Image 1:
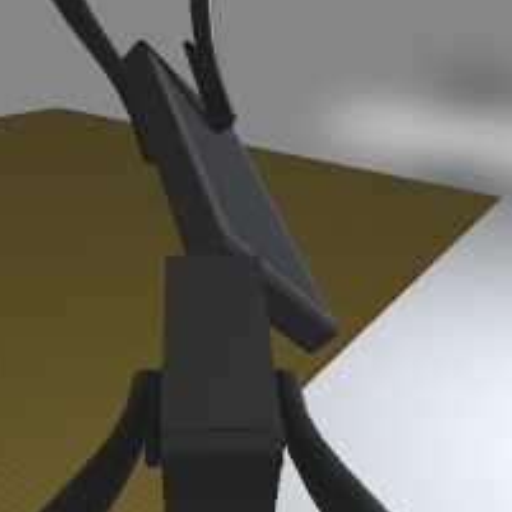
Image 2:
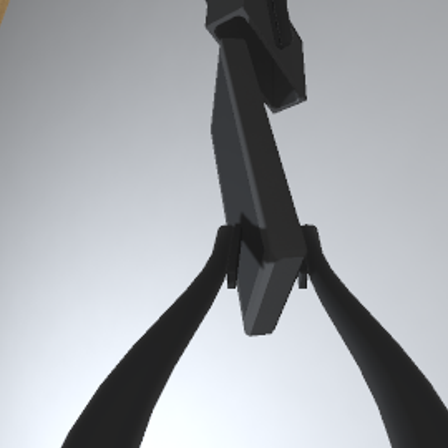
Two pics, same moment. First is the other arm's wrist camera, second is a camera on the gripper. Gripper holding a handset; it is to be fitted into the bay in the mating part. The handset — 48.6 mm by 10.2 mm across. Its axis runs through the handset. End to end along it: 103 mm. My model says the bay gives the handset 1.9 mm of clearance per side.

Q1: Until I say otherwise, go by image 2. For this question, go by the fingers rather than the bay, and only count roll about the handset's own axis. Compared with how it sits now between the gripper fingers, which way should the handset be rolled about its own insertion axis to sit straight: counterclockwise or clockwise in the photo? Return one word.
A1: counterclockwise

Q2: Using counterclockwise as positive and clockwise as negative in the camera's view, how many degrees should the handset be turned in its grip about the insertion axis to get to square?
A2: +11°

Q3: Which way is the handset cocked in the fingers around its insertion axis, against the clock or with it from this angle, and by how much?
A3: With the clock, 11°

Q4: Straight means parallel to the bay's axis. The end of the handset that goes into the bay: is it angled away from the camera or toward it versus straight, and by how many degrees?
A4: Away from the camera, 6°

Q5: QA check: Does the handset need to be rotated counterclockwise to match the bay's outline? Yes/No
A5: Yes

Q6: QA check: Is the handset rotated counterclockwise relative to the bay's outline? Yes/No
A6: No

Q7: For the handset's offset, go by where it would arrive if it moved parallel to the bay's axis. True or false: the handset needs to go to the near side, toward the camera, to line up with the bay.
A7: True

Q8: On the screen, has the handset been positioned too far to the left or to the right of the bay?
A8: It has been positioned too far to the left.

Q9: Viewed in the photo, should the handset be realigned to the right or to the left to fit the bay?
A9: Right

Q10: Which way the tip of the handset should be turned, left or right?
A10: It should be turned to the right.

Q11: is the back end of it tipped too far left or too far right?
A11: right
